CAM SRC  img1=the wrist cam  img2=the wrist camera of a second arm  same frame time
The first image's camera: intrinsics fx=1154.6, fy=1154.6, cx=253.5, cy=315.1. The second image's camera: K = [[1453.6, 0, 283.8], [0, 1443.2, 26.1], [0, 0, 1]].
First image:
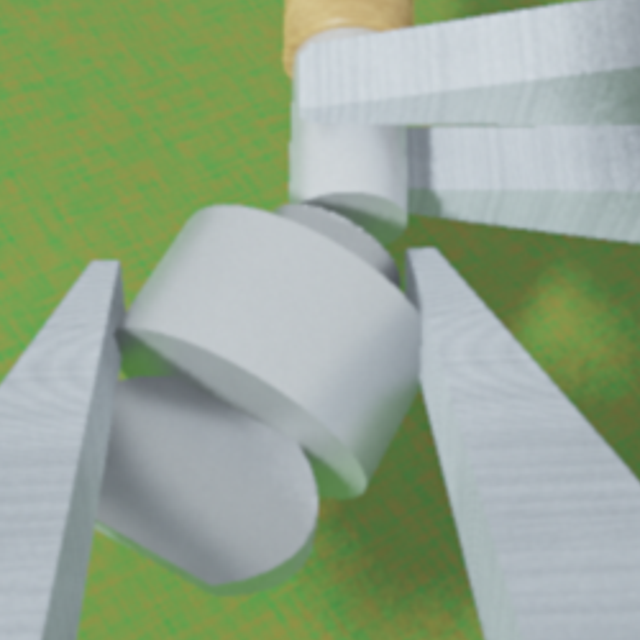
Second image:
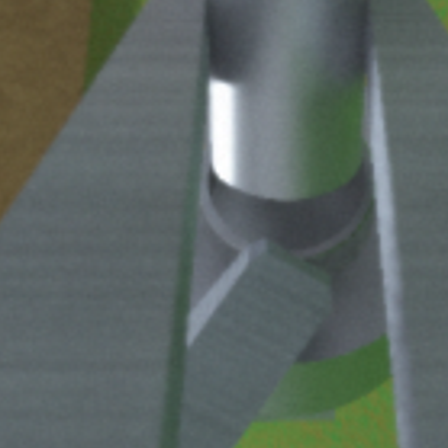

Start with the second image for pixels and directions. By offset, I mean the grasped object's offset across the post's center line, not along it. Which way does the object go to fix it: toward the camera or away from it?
Toward the camera, 2 mm.
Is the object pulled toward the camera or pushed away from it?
pushed
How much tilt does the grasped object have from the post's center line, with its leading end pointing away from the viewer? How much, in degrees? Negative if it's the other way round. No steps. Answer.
-27.3
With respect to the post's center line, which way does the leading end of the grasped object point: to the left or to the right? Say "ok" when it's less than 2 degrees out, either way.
ok
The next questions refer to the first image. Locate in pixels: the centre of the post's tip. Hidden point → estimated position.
(347, 222)
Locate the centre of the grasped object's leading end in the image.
(334, 251)
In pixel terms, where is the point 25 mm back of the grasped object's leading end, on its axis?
(258, 378)
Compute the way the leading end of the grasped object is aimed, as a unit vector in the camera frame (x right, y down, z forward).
[0.49, -0.79, 0.36]
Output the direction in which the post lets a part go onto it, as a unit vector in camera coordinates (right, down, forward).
[0.04, -0.90, 0.43]
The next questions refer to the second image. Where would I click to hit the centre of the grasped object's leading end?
(286, 178)
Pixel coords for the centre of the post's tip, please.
(287, 153)
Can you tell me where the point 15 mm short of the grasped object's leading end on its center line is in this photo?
(287, 224)
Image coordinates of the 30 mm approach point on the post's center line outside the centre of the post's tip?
(286, 327)
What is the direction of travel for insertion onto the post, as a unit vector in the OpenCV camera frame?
[0.00, -0.86, -0.51]
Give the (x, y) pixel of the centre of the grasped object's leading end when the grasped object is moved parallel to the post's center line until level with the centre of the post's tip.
(286, 144)
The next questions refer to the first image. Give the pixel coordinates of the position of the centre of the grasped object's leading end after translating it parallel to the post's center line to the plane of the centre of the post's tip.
(335, 222)
